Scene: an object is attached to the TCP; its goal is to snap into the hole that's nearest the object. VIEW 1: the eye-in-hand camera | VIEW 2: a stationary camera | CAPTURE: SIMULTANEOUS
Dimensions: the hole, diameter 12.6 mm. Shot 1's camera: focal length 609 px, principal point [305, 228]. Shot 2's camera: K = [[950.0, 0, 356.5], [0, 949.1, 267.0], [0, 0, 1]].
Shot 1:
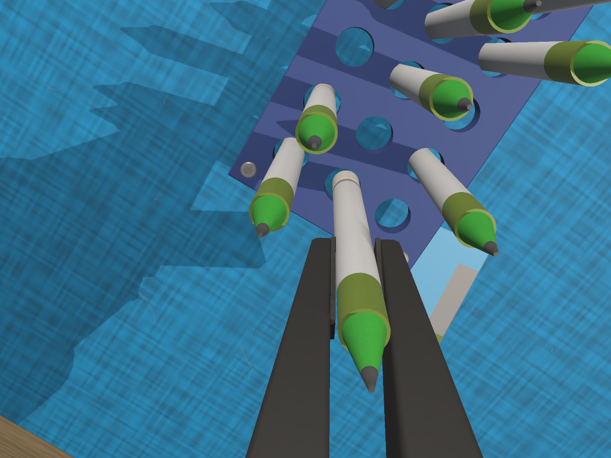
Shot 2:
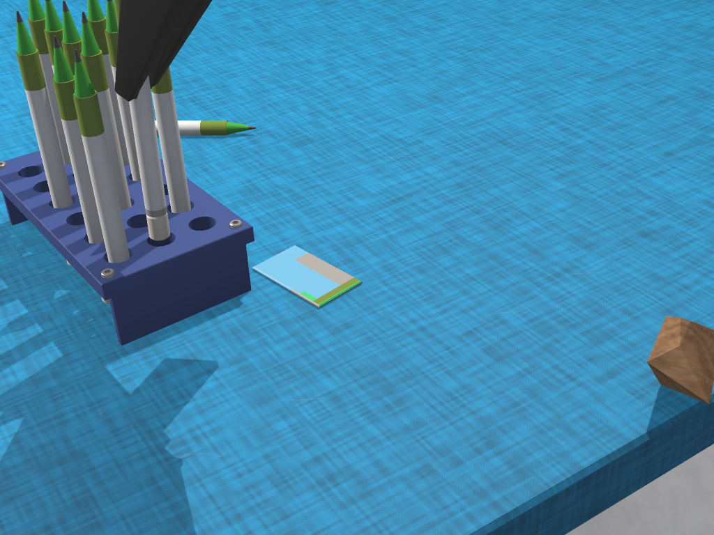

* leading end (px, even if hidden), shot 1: [345, 182]
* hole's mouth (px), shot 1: [342, 186]
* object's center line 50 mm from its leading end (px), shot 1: [351, 227]
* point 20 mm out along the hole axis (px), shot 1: [343, 200]
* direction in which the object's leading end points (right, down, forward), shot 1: [0.03, -0.31, 0.95]
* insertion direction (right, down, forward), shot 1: [0.04, -0.29, 0.96]
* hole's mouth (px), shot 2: [161, 239]
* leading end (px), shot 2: [160, 236]
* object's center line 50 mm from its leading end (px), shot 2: [145, 134]
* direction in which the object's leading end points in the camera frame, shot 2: [0.01, 0.84, 0.55]
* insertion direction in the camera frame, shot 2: [0.04, 0.84, 0.55]
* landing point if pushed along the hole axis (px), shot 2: [160, 237]
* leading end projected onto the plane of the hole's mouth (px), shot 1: [345, 182]

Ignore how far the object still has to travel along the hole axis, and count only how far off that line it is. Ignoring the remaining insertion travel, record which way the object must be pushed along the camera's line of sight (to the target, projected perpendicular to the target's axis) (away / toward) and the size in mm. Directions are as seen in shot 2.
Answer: Toward, 1.6 mm

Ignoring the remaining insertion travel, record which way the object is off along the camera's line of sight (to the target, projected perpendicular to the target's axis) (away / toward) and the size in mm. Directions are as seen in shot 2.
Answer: Away, 1.6 mm

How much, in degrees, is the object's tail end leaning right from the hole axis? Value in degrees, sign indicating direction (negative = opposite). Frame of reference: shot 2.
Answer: 2

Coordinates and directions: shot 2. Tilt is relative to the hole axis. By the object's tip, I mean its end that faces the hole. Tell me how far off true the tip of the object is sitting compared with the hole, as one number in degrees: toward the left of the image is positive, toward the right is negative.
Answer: 2°

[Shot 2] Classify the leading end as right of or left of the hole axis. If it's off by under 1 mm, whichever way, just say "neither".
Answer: neither

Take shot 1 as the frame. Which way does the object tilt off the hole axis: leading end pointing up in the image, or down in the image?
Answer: up

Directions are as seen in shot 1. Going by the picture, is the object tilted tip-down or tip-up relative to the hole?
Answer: tip-up

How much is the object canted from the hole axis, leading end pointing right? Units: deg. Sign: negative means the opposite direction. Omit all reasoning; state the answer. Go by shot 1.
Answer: -1
